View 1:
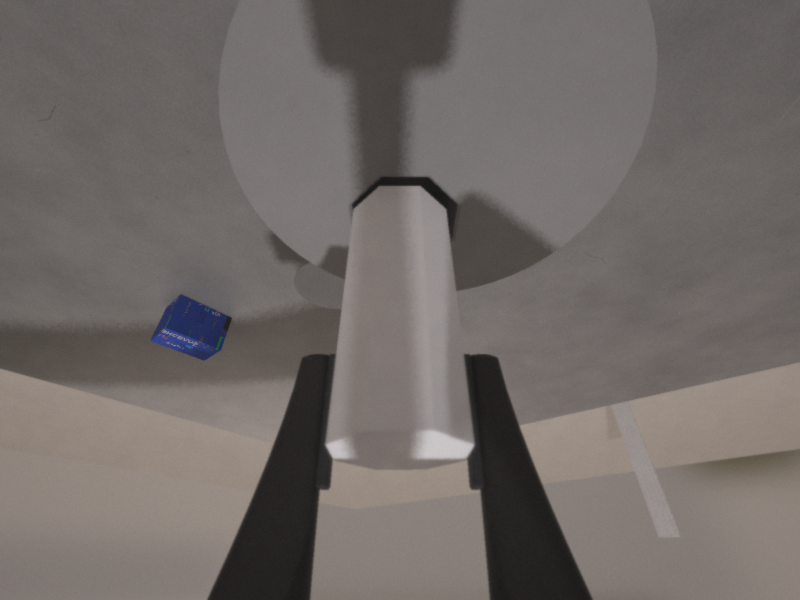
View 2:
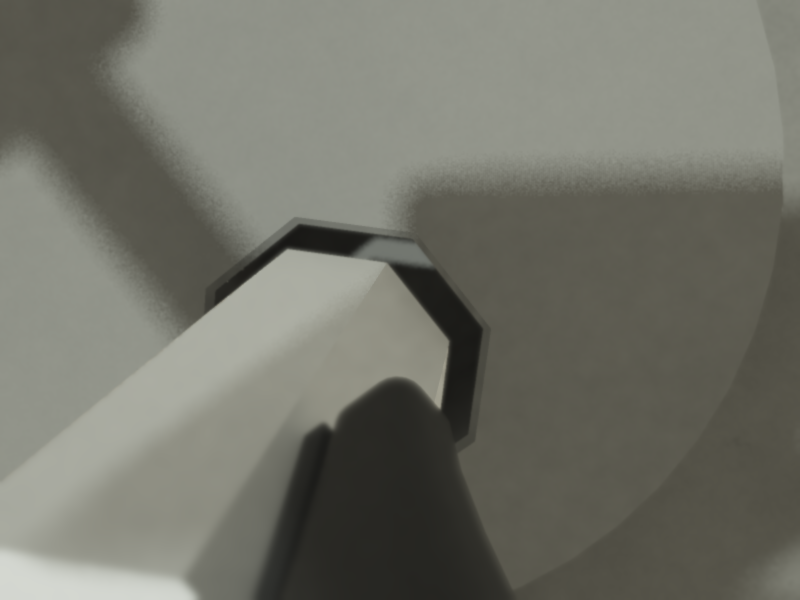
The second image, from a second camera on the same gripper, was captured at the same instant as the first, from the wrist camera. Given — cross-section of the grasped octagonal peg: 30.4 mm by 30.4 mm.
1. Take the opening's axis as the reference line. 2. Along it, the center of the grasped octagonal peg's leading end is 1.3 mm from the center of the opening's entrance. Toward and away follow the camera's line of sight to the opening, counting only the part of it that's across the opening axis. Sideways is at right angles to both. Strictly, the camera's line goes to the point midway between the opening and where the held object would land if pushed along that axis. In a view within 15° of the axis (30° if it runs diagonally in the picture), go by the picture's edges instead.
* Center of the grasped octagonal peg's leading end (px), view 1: (399, 224)
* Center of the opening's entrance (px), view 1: (404, 223)
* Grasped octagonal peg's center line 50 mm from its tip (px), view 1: (399, 352)
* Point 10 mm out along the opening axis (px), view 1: (404, 243)
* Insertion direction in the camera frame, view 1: [0.00, -0.79, 0.61]
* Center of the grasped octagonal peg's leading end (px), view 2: (325, 370)
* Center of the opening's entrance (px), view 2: (340, 365)
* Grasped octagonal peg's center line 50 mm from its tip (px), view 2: (200, 573)
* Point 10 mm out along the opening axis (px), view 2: (325, 390)
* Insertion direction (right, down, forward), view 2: [0.12, -0.24, 0.96]
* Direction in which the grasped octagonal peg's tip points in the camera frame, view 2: [0.12, -0.24, 0.96]
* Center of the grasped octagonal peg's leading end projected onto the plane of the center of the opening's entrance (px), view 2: (327, 367)
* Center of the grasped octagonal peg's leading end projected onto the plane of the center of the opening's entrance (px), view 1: (399, 221)
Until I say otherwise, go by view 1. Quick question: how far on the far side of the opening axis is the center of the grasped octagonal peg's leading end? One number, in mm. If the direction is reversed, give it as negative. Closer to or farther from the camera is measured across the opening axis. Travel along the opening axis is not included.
-0.7
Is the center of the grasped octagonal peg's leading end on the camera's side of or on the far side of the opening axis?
Camera's side
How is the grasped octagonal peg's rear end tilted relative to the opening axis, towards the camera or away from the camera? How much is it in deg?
Away, 0.1 deg
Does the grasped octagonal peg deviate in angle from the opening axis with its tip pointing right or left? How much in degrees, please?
0.0 deg
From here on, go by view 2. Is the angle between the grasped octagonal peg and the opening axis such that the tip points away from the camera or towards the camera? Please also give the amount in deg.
0.0 deg
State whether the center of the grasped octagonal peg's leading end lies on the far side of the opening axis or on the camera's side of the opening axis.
Far side
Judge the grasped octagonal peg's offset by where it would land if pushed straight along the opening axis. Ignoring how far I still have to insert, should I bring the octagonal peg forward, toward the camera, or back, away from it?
I should bring it forward.
